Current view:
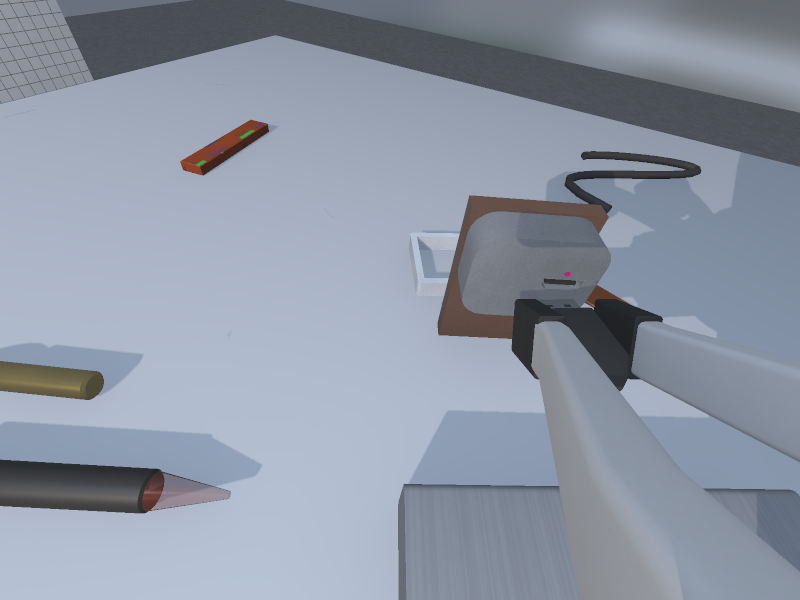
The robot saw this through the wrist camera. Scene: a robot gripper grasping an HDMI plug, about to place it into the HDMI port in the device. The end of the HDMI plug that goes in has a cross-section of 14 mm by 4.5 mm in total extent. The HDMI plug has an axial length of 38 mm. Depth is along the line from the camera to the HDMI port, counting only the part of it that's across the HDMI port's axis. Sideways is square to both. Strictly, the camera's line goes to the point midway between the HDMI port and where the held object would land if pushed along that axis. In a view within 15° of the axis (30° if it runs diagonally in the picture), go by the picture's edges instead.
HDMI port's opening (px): (561, 284)
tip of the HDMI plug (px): (552, 304)
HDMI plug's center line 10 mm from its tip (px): (563, 321)
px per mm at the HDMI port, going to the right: 3.0
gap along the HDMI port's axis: 5.4 mm
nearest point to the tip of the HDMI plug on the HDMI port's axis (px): (565, 295)
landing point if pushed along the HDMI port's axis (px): (548, 293)

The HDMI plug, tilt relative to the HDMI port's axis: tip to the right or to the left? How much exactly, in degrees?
left, 7.8°

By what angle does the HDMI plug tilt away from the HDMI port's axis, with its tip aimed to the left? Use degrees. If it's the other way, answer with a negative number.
7.8

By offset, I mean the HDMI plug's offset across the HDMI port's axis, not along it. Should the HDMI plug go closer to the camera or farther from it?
Closer

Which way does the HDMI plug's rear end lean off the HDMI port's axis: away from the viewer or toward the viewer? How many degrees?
toward, 9.8°

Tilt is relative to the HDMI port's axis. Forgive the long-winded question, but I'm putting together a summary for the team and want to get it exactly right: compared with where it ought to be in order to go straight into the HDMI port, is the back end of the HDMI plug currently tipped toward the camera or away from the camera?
Toward

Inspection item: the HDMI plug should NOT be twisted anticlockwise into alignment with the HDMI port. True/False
True
